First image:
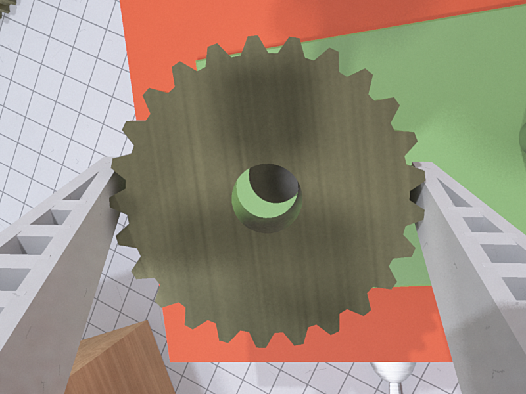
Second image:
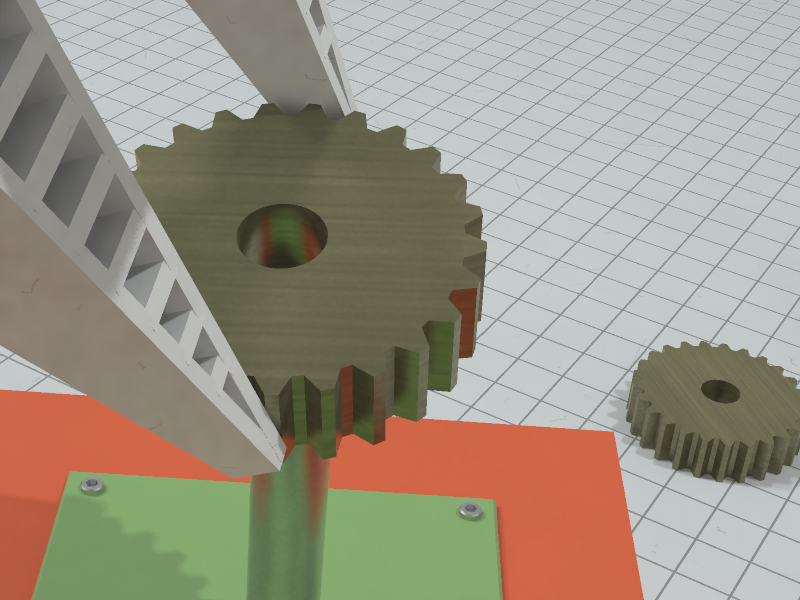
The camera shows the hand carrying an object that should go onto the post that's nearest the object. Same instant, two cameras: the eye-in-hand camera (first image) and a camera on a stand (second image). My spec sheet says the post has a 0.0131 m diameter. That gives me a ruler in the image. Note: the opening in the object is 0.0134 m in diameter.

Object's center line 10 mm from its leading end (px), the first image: (267, 194)
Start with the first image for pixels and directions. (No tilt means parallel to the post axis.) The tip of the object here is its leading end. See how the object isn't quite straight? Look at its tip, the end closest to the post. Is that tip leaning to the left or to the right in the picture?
Left
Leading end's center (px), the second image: (286, 305)
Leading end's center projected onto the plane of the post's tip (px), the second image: (284, 356)
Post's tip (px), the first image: (275, 175)
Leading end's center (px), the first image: (267, 187)
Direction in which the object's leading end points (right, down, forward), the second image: [-0.02, 0.67, 0.74]
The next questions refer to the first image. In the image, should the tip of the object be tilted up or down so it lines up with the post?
down
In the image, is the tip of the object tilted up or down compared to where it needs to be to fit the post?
up
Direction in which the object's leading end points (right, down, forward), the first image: [0.01, -0.16, 0.99]
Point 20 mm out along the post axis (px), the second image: (301, 247)
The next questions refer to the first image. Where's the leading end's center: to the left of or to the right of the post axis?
Right
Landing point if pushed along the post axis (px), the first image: (277, 183)
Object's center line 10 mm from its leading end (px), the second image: (283, 260)
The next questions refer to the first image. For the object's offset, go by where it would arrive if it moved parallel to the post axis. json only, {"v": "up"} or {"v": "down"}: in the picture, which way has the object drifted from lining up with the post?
{"v": "down"}
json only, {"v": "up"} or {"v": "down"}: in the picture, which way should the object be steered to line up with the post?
{"v": "up"}
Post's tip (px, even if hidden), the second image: (296, 356)
